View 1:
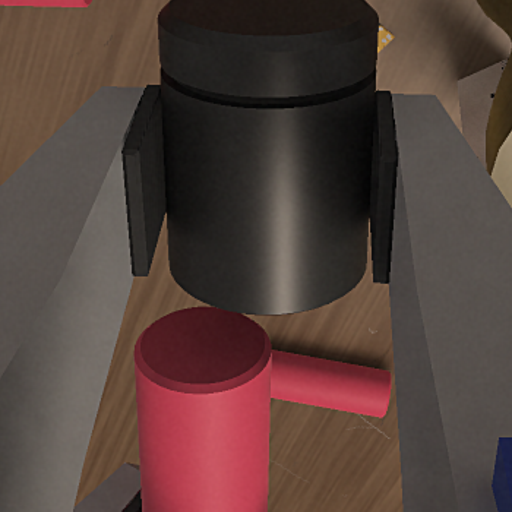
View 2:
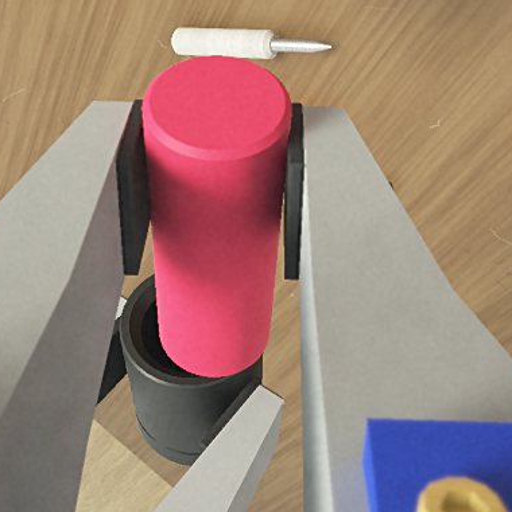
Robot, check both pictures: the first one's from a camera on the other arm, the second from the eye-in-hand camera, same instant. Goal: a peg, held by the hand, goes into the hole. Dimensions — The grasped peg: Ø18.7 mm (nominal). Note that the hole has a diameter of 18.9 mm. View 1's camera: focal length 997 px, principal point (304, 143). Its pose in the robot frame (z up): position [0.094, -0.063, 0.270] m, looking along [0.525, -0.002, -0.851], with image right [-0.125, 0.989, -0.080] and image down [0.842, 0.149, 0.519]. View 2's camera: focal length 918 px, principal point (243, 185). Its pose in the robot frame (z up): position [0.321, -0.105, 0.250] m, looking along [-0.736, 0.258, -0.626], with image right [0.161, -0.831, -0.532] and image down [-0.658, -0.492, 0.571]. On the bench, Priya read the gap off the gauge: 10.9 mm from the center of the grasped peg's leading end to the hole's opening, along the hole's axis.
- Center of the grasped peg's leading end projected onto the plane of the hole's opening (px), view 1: (200, 274)
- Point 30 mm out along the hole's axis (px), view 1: (267, 435)

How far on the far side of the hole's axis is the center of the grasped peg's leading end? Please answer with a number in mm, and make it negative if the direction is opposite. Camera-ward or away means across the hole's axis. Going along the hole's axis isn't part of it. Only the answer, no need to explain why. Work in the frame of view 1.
-3

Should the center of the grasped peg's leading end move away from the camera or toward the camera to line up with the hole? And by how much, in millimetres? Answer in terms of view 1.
Away, 3 mm

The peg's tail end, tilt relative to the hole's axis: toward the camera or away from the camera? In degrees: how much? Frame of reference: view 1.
Away, 2 degrees

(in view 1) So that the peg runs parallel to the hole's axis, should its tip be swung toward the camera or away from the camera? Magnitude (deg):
Away, 2 degrees

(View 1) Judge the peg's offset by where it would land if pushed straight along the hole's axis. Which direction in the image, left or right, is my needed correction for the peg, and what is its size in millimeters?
Right, 9 mm

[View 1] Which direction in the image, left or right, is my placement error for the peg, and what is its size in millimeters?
Left, 9 mm
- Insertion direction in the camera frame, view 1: [0.02, -0.91, -0.42]
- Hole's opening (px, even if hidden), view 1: (268, 260)
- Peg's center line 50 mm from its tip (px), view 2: (217, 123)
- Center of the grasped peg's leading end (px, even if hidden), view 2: (214, 330)
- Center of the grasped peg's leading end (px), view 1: (203, 343)
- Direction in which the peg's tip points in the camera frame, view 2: [-0.03, 0.65, 0.76]

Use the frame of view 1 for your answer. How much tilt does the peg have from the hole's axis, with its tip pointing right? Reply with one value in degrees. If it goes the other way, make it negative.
1
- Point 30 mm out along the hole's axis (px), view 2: (182, 223)
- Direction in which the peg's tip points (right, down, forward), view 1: [0.03, -0.90, -0.44]
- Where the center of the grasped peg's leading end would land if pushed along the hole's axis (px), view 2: (216, 361)
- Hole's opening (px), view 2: (191, 321)
